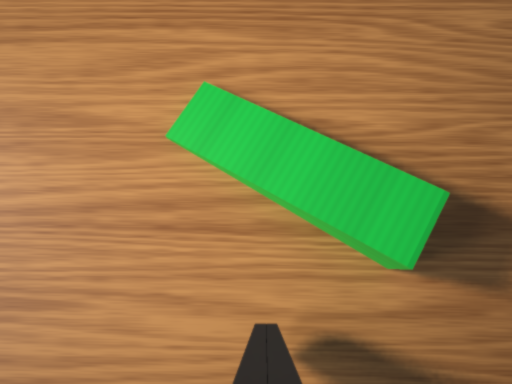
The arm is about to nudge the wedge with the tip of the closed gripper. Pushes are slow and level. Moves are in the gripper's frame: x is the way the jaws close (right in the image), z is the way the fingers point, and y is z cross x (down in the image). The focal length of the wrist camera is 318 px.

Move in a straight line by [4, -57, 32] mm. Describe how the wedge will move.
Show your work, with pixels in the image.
The push goes from [265, 336] to [277, 163].
In the image, it goes mostly up.
The center of mass is at [321, 181].
The push's line passes left of the center of mass.
Pushing up, left of the center of mass, turns it clockwise.
Answer: It slides, and turns clockwise by about 25° (seen from above).

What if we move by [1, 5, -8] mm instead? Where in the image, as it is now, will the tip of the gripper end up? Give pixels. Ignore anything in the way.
[267, 365]
